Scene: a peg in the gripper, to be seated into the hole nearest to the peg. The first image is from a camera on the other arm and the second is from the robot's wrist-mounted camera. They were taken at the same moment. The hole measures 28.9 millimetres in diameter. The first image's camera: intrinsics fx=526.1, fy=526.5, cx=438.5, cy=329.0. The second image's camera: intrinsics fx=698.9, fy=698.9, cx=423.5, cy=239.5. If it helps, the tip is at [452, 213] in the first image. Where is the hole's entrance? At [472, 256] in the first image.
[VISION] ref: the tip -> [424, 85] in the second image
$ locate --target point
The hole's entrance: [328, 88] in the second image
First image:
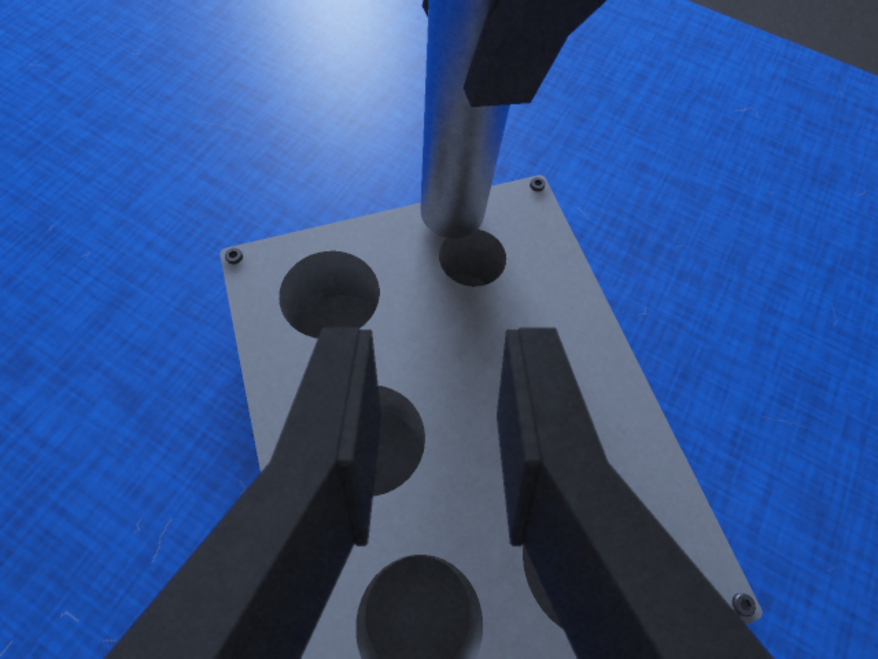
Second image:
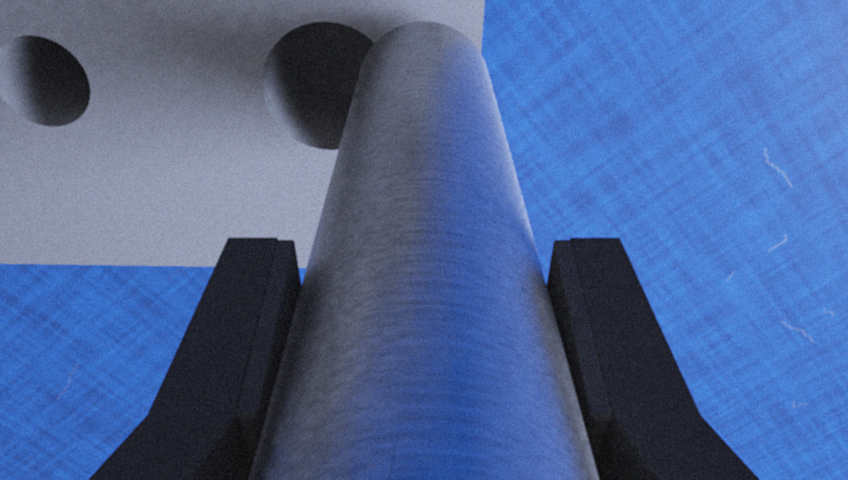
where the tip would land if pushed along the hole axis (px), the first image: [451, 219]
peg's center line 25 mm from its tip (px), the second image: [424, 127]

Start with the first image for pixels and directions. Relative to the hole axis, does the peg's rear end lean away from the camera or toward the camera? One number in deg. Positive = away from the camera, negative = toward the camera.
-1

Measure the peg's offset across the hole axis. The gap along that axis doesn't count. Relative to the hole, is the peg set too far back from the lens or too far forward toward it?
Too far back from the lens, 17.5 mm.
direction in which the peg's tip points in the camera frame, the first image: [-0.06, 0.39, 0.92]
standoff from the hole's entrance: 4.0 mm

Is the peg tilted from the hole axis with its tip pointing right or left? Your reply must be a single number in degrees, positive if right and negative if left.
-1

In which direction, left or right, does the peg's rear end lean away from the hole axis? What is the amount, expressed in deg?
right, 1°
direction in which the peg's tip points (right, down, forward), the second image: [0.00, -0.50, 0.87]

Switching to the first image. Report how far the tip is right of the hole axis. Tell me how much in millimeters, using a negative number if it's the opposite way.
-11.6
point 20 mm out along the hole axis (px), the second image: [318, 121]
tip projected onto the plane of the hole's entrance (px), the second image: [423, 79]
